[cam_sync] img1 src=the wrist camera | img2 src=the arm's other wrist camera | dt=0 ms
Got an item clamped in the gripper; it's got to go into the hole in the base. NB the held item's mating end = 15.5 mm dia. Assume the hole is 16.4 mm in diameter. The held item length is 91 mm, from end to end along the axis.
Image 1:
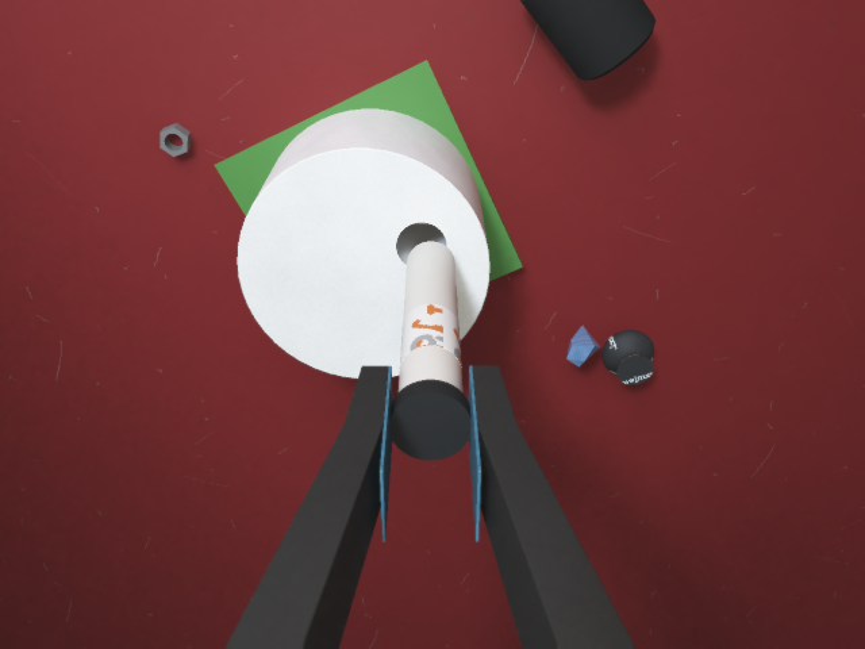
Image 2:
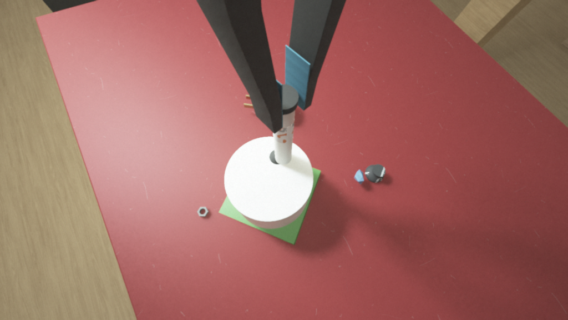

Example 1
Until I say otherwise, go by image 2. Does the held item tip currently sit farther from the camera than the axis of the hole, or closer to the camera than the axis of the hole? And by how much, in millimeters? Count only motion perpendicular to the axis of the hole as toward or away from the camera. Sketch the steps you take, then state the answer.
Image 2: leading end at [283, 157], hole at [277, 156]
Image 1: leading end at [431, 262], hole at [421, 246]
Let g be the gap along the axis, d the offset away from image 2's camera, and s the offset to the right in image 2
s ≈ 5.5 mm
In image 2 it looks -1.2 mm out along the axis: 0.41 g + 0.91 d - 0.03 s = -1.2
In image 1 it looks 5.1 mm out along the axis: 0.38 g - 0.72 d + 0.58 s = 5.1
Solving: g = 1.5 mm, d = -1.8 mm
Answer: 1.8 mm closer
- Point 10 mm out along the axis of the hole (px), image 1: [421, 258]
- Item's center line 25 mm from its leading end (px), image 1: [430, 296]
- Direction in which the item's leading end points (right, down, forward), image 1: [0.00, -0.47, 0.88]
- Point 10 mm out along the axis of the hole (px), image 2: [277, 152]
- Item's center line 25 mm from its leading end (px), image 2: [283, 145]
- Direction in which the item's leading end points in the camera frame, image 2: [0.00, 0.39, 0.92]
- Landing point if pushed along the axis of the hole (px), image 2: [283, 158]
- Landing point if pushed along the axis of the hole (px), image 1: [431, 260]
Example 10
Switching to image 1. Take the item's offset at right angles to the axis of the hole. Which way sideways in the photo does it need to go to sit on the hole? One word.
left
